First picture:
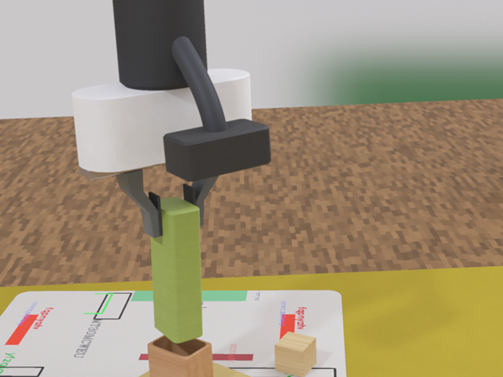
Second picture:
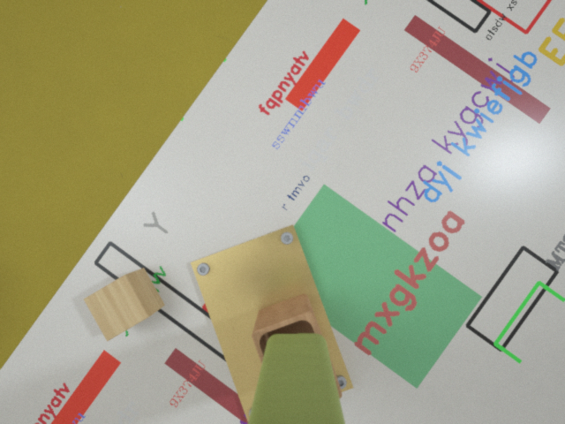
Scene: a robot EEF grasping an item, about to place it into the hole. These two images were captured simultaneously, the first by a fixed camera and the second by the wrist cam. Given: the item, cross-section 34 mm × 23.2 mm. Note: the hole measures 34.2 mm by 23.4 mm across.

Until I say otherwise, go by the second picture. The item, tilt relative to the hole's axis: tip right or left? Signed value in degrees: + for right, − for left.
+2
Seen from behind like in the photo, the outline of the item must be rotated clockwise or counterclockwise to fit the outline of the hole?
counterclockwise
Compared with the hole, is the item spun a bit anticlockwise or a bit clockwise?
clockwise
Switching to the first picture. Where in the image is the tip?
x=178, y=331
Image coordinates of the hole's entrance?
x=179, y=343
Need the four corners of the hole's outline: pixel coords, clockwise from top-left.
x=149, y=343, x=172, y=330, x=208, y=343, x=186, y=357
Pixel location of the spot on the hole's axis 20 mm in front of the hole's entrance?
x=177, y=318
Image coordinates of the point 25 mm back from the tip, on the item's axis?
x=177, y=298
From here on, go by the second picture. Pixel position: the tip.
x=297, y=377
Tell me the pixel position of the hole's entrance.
x=296, y=365
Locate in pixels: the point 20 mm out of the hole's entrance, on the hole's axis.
x=298, y=390
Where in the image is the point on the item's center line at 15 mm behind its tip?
x=297, y=398
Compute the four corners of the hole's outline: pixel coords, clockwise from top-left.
x=256, y=336, x=308, y=317, x=337, y=395, x=284, y=414
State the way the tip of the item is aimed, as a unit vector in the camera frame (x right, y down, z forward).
[0.06, 0.02, 1.00]
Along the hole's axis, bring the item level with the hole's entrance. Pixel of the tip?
x=296, y=365
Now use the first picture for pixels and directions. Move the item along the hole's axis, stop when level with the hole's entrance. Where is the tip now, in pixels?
x=179, y=343
